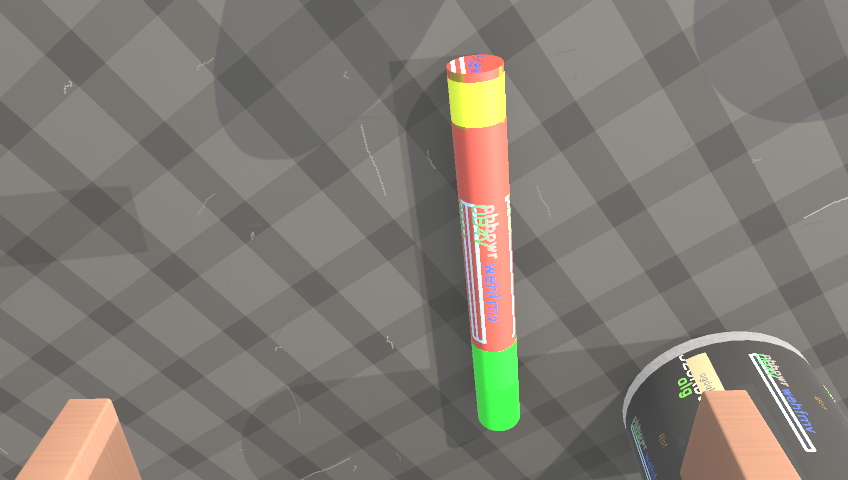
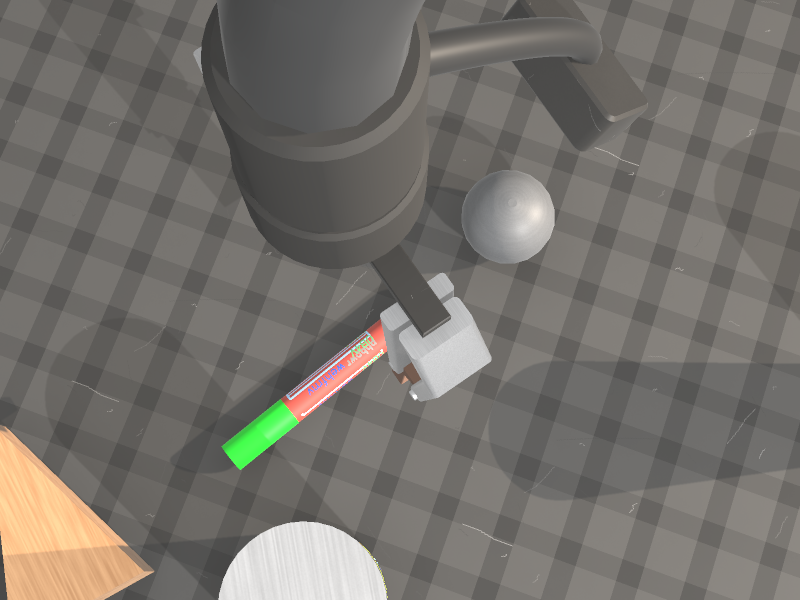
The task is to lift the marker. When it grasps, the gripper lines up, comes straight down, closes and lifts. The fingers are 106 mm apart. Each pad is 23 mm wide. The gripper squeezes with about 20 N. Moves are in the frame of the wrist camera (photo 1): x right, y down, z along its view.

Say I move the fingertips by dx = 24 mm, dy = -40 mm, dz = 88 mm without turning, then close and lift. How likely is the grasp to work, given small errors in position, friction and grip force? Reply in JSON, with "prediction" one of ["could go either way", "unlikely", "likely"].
{"prediction": "could go either way"}

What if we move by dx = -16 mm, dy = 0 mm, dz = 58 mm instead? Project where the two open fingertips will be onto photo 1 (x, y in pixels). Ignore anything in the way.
(160, 378) and (546, 373)

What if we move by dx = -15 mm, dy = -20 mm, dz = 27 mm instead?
(115, 317) and (578, 310)

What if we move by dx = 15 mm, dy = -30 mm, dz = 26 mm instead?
(245, 273) and (712, 266)

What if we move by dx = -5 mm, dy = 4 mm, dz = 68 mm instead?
(214, 384) and (579, 379)
